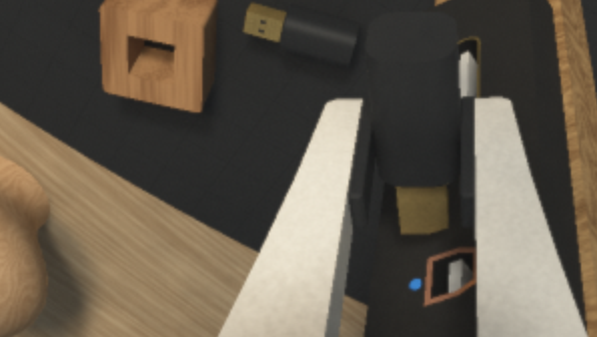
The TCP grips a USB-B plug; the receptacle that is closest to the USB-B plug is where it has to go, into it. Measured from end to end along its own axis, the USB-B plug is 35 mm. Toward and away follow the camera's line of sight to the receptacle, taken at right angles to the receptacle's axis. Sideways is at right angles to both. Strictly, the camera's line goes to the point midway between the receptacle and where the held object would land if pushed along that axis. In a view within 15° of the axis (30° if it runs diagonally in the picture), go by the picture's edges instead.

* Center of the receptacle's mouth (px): [452, 273]
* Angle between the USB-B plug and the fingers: 90 degrees
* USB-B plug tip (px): [425, 217]
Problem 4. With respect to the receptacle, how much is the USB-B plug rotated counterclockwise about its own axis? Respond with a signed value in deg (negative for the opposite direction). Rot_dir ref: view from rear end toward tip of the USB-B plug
+1
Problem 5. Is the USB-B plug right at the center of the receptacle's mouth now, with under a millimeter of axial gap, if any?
No
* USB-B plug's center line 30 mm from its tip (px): [413, 64]
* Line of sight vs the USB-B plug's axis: 46 degrees
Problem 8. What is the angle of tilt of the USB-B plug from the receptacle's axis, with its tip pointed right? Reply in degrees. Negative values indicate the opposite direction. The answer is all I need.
-23
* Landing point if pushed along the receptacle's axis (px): [447, 243]
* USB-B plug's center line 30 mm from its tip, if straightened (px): [321, 82]
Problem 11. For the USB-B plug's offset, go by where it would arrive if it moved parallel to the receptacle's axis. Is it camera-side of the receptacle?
No.
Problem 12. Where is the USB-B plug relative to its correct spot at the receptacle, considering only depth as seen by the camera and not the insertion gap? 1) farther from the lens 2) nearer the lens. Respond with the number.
1
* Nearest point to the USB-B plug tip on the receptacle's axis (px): [430, 246]
